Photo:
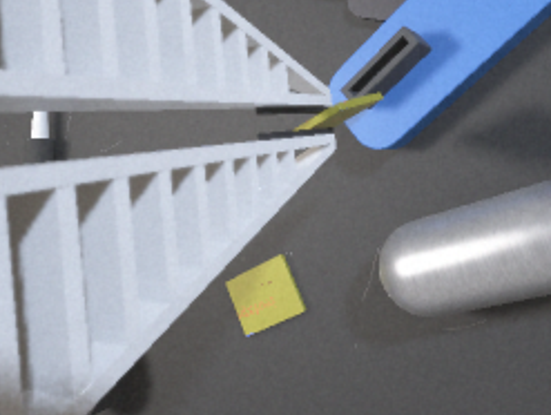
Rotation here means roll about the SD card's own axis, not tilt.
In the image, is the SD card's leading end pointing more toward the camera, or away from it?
away
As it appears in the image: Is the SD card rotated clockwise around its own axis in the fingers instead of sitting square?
no
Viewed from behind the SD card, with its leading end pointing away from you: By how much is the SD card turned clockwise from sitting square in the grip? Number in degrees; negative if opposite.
-23
